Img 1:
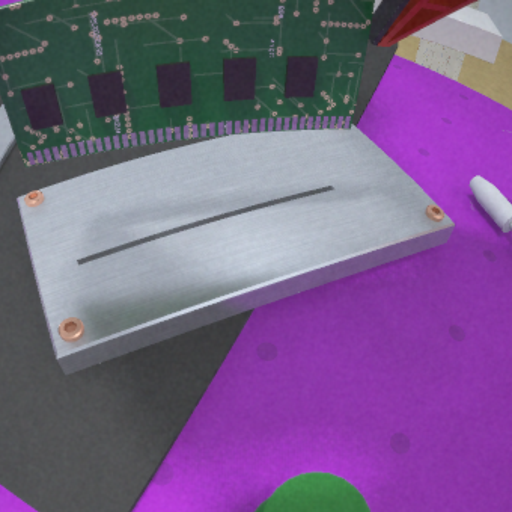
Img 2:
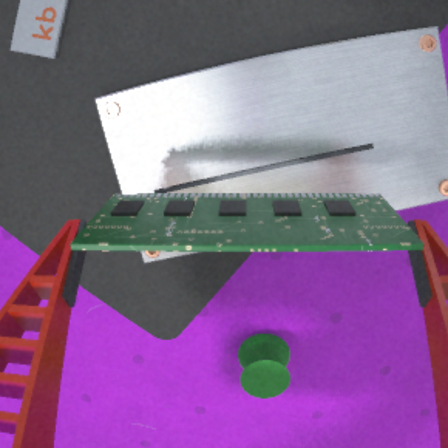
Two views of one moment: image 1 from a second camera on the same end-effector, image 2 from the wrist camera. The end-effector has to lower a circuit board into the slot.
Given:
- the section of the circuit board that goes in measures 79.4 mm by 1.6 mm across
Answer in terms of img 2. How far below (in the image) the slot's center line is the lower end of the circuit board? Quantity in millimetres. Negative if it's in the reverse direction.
1.2
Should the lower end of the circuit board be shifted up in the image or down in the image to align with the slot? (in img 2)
Up
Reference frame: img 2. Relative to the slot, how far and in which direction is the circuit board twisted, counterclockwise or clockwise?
It's twisted 13° clockwise.
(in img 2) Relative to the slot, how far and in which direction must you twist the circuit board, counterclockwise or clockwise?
Twist it 13° counterclockwise.
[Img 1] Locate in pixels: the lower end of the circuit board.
[193, 137]
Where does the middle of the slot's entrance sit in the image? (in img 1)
[215, 218]
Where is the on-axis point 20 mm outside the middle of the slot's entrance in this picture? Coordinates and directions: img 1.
[215, 160]
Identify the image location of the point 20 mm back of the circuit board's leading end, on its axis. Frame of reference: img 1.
[189, 60]
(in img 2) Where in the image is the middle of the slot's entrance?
[263, 168]
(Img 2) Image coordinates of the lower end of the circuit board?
[247, 195]
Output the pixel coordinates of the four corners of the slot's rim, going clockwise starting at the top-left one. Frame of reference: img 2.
[156, 189], [369, 143], [370, 149], [158, 194]
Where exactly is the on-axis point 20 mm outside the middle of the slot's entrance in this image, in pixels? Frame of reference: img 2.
[265, 183]
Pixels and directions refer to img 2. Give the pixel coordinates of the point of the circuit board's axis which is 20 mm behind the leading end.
[247, 218]
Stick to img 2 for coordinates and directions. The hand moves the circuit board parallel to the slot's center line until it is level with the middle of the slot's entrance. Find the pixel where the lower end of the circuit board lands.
[247, 171]
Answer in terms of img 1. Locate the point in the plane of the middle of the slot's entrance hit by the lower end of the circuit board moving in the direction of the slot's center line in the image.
[196, 223]
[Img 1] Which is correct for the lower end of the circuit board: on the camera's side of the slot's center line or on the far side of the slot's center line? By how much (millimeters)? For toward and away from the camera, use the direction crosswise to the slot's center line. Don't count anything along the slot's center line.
2.2 mm to the camera's side
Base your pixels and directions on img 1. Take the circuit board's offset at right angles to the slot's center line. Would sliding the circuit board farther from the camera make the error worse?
No
